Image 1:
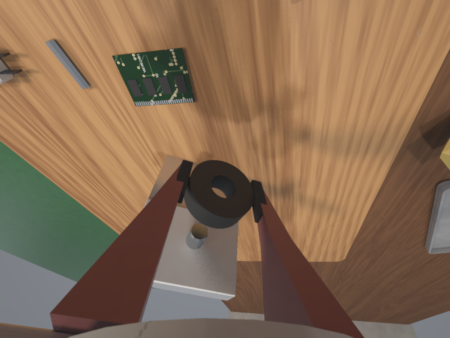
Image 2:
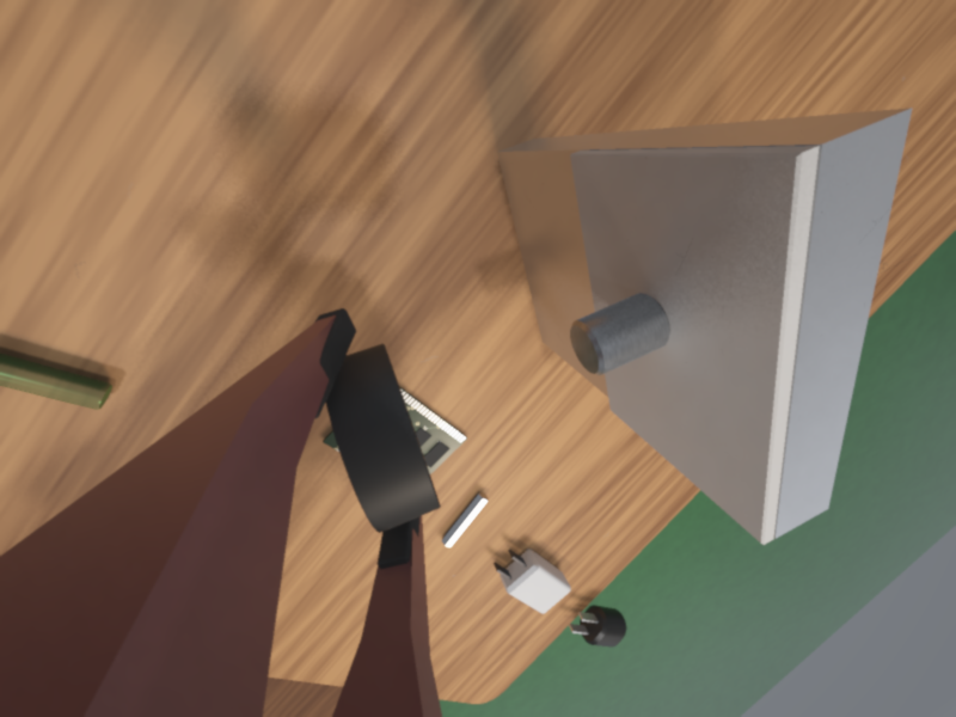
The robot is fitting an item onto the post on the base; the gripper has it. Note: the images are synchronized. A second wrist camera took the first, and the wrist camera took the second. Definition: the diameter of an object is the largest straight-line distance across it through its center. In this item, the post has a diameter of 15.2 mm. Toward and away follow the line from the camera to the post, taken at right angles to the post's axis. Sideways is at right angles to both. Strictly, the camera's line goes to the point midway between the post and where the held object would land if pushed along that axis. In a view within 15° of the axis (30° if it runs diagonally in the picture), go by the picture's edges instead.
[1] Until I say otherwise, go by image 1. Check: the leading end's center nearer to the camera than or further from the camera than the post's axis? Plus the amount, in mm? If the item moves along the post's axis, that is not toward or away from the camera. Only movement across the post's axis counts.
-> 1.4 mm further
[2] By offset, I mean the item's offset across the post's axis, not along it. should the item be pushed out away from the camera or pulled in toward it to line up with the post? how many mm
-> pulled in toward the camera, 1.4 mm
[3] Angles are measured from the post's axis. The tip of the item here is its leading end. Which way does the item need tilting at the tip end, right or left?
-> Right
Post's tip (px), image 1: (199, 231)
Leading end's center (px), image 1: (215, 198)
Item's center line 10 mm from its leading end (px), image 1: (221, 189)
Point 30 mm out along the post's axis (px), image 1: (208, 213)
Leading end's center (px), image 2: (412, 423)
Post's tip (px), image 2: (583, 349)
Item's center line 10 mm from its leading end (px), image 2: (371, 438)
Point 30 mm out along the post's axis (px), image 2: (475, 398)
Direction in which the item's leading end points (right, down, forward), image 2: [0.93, -0.32, 0.19]
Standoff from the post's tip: 46.4 mm
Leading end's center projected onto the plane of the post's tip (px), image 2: (580, 348)
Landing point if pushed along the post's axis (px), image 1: (199, 229)
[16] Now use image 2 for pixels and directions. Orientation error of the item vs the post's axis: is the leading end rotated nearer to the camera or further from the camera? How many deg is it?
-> 3 deg further
